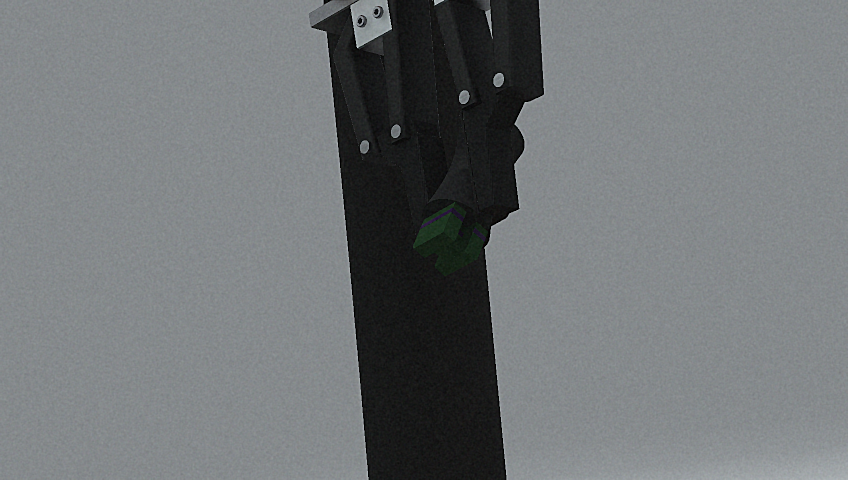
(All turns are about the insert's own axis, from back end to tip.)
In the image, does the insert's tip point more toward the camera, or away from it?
toward

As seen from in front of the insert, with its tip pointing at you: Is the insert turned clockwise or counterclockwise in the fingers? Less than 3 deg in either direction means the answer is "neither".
counterclockwise

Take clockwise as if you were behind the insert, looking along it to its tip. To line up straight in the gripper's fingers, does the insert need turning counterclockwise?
yes

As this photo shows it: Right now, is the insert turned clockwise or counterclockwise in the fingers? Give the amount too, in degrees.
5 deg counterclockwise

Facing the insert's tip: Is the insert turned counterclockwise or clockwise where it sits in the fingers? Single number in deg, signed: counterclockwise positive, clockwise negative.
5
